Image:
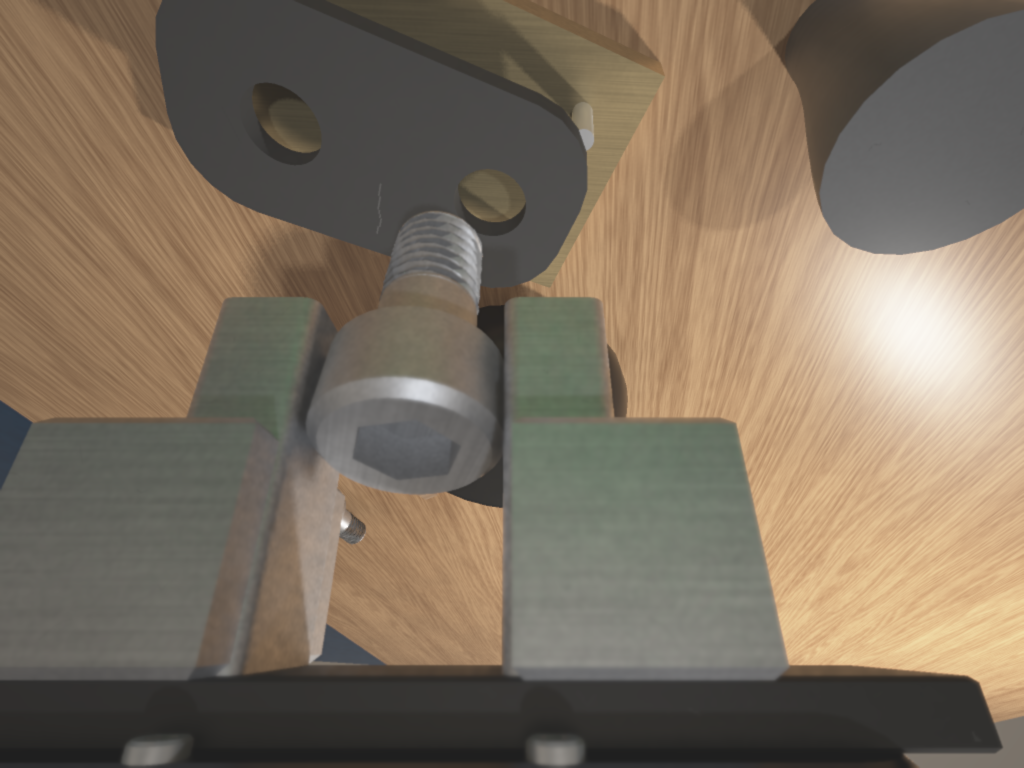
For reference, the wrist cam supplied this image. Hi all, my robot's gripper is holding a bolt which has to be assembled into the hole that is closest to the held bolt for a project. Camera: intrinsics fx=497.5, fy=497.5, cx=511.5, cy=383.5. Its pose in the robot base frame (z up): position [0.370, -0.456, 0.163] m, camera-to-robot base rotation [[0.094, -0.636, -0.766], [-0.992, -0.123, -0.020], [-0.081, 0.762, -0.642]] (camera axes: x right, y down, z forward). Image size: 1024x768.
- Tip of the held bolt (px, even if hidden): (439, 248)
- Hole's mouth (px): (489, 204)
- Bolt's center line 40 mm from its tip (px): (410, 423)
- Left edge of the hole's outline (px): (454, 193)
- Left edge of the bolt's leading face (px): (399, 238)
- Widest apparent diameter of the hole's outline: 73 px
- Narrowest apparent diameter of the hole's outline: 65 px
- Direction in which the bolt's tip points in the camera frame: [0.00, -0.75, 0.66]
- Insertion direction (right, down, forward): [0.08, -0.76, 0.64]
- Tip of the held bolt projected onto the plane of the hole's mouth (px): (465, 161)

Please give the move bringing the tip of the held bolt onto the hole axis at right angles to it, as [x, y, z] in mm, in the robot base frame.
[-9.8, -6.2, 0.0]

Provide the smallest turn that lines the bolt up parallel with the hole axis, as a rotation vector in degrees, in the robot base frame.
[-5, -1, 0]

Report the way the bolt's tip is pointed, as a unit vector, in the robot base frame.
[-0.02, 0.08, -1.00]

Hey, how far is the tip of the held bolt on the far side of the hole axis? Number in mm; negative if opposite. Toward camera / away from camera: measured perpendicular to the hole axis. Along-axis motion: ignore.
-8.5

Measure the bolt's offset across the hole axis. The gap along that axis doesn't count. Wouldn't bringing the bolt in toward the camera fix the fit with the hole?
No

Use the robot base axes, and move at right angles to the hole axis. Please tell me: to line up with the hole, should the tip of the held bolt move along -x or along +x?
-x

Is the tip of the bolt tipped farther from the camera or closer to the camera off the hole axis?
Farther
